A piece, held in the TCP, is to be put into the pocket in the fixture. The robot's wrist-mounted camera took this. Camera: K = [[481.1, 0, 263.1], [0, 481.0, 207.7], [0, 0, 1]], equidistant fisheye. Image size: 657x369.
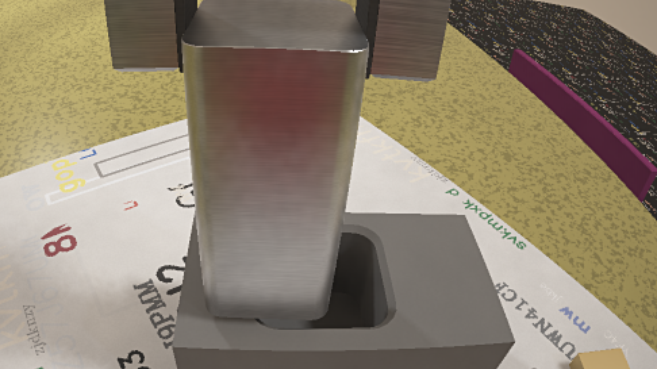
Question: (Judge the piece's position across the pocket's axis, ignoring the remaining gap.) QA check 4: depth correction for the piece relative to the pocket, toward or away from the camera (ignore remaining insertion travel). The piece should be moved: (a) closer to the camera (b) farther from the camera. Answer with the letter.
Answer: b
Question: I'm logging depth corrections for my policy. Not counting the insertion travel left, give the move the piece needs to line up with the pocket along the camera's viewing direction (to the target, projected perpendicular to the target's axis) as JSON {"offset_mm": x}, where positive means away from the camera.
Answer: {"offset_mm": 4.4}
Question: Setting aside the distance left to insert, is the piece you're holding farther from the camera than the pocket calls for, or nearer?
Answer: Nearer
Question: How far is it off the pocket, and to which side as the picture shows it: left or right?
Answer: 15.5 mm to the left
